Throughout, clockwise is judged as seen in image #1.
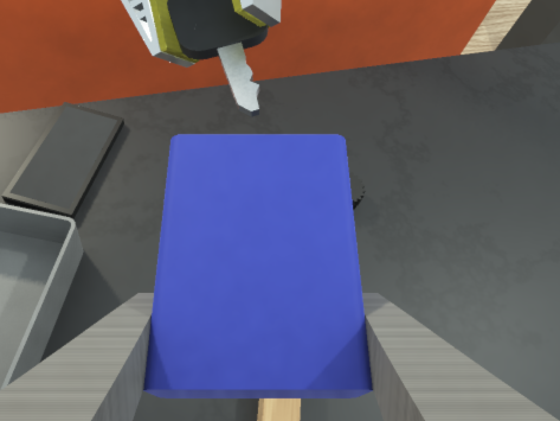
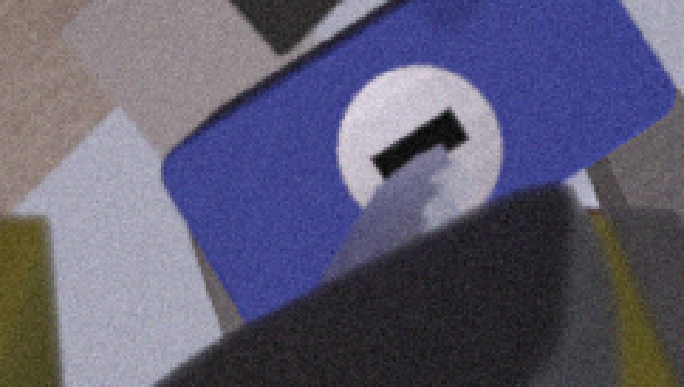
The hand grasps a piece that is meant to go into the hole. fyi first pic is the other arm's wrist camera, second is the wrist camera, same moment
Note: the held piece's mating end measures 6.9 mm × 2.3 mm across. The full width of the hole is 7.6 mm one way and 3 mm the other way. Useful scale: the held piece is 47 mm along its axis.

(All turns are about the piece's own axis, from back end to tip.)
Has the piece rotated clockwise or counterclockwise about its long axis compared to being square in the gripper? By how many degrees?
clockwise, 31.4°
